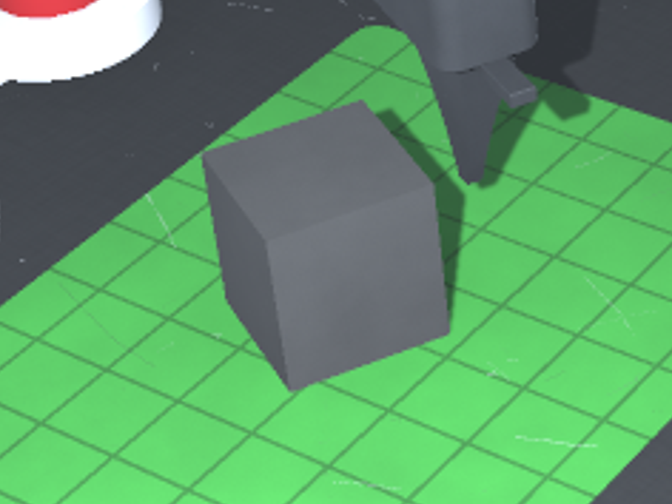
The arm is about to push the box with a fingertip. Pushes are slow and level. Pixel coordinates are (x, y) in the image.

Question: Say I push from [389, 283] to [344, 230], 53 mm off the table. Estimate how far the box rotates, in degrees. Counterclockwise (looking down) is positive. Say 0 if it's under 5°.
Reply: 0
